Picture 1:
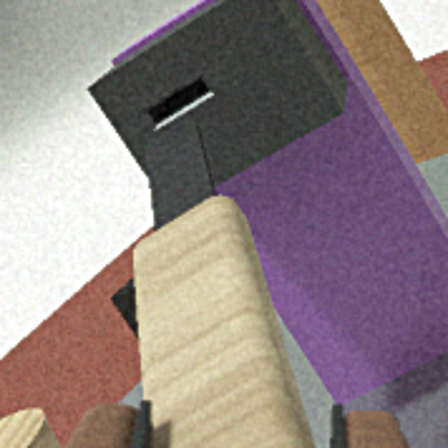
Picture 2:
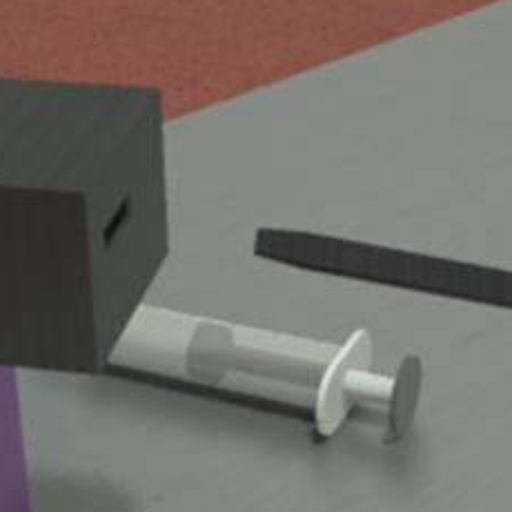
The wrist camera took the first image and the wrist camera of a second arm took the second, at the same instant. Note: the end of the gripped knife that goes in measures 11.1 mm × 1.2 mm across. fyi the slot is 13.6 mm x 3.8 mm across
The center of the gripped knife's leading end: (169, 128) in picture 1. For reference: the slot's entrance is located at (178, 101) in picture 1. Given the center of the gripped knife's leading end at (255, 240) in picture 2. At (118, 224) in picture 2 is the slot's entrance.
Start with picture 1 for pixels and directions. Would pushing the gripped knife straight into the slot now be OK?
No. Swing the gripped knife's rear end 13° to the left and 5° toward the top of the picture, pivoting on its tip. Shift the gripped knife 2.0 mm to the left. Then slide it straight in.
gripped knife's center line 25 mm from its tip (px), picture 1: (177, 173)
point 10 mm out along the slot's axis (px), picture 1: (170, 111)
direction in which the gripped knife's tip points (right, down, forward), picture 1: [-0.10, -0.54, 0.84]
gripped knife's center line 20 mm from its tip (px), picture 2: (376, 264)
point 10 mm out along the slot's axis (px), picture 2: (177, 229)
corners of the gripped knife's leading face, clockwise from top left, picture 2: (257, 227), (253, 251), (253, 254), (257, 230)
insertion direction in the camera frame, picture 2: [-0.98, -0.08, 0.17]
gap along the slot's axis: 22.6 mm
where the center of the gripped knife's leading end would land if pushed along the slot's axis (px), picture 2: (121, 229)
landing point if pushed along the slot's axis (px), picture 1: (187, 105)

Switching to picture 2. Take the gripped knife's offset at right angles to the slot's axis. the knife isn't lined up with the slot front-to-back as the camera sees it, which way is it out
back, away from the camera

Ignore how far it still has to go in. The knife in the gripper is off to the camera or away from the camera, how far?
Away from the camera, 1.9 mm.
